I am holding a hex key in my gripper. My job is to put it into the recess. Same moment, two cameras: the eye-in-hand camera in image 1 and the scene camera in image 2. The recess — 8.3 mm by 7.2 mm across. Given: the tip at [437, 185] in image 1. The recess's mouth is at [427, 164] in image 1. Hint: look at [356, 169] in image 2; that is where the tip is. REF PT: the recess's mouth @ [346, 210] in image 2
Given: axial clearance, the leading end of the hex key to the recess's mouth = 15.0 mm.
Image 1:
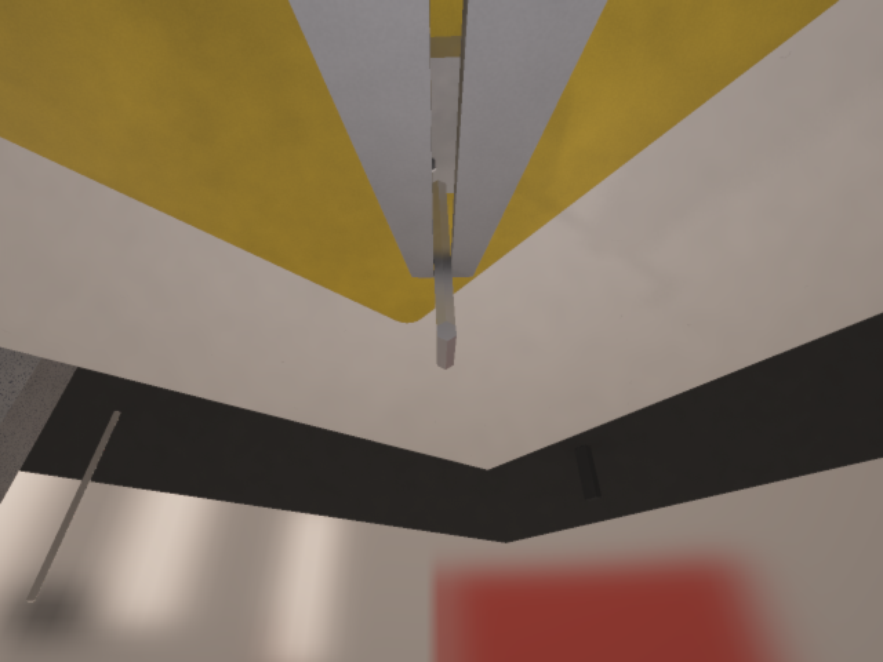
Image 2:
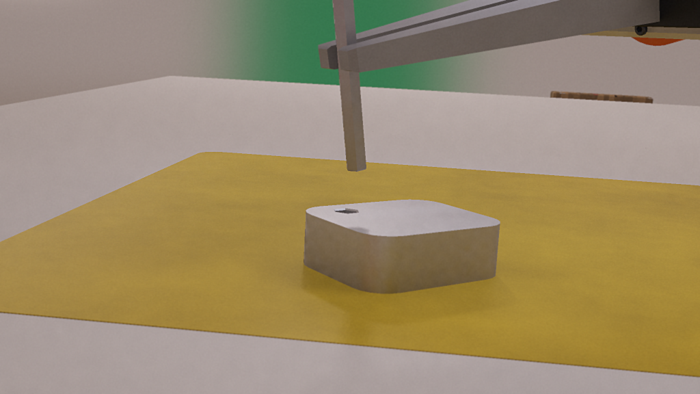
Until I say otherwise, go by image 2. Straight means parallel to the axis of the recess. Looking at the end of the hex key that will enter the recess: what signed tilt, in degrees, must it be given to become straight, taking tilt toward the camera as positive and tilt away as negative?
7°
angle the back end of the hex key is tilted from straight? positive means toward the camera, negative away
+7°
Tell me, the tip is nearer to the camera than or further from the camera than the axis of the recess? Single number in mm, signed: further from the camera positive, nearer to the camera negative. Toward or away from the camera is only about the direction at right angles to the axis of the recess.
-3.5
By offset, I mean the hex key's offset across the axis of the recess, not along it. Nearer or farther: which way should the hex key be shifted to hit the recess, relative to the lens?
Farther
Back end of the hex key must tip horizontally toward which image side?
Right
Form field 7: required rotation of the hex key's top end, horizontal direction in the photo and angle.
Right, 8°
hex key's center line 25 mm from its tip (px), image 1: [440, 235]
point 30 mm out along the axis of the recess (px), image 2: [351, 122]
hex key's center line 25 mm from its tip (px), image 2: [350, 94]
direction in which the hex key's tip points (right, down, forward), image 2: [0.08, 0.95, 0.30]
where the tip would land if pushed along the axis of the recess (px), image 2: [354, 213]
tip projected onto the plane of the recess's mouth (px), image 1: [437, 164]
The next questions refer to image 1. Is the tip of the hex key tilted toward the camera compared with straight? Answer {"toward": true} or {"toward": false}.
{"toward": true}
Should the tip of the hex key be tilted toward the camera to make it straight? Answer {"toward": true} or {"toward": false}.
{"toward": false}
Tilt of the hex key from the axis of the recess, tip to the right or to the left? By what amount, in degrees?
2° left
